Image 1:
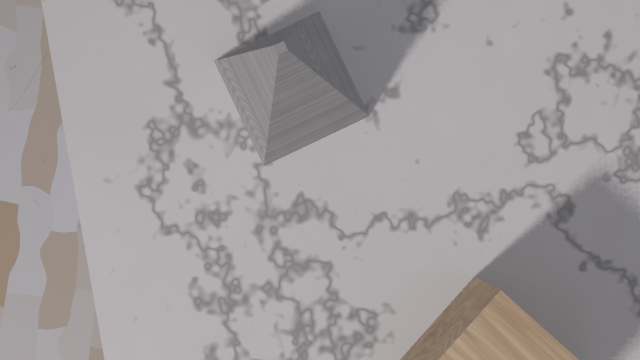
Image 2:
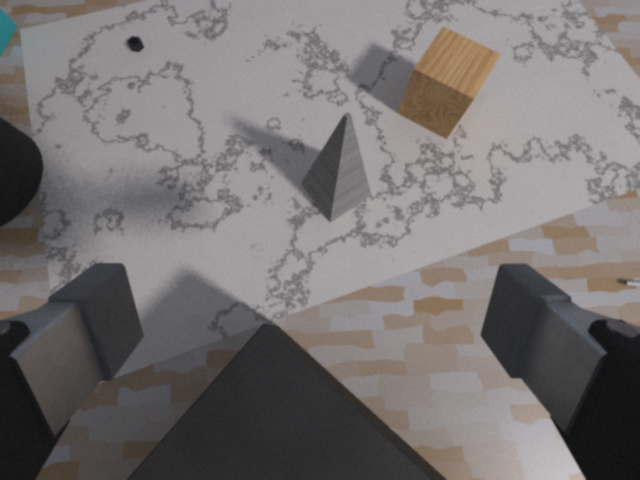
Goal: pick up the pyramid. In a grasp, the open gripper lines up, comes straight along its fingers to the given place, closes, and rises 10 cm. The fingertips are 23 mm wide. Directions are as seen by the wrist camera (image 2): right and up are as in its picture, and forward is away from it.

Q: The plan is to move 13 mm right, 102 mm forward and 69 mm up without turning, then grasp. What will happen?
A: The fingers miss it, and close on air.
